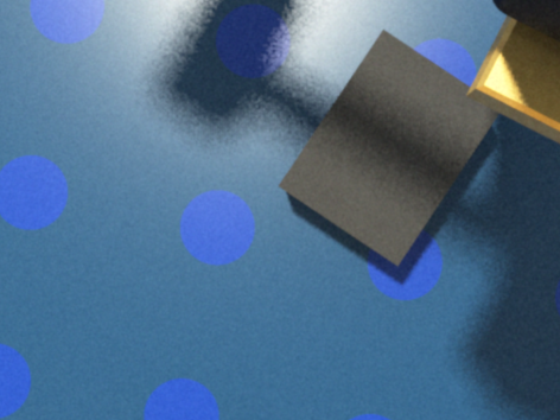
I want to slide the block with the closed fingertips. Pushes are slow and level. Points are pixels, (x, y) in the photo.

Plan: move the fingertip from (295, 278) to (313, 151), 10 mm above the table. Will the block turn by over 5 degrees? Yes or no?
Yes
